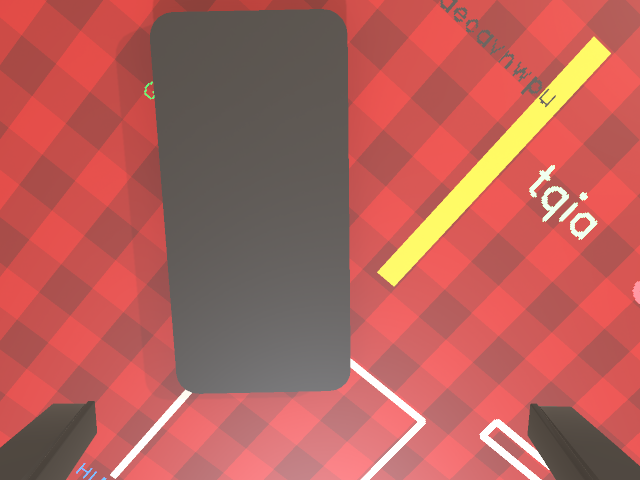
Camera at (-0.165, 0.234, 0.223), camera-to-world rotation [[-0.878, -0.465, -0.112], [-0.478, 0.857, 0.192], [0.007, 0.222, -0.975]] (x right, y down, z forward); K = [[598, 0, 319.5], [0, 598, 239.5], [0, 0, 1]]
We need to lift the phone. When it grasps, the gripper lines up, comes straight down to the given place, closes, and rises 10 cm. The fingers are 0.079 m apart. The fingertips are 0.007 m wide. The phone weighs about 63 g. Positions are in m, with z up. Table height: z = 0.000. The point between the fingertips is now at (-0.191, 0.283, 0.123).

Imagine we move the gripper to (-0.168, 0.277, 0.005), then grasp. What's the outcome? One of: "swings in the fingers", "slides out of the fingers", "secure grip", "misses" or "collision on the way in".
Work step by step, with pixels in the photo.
Open fingertips: (159, 214) and (373, 216)
Their height above the table: 0.005 m
Way in: clear.
The fingers overlap it by 0.003 m from their tips.
Width at the pads: 0.067 m
Once gripped, the pads press on it head-on.
Weight: about 63 g
Center of mass: (257, 213), 0.001 m horizontally from the middle of where it's gripped
The pads can hold that.
Answer: secure grip

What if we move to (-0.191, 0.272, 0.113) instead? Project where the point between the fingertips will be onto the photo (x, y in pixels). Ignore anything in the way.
(340, 345)

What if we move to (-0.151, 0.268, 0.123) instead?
(145, 243)
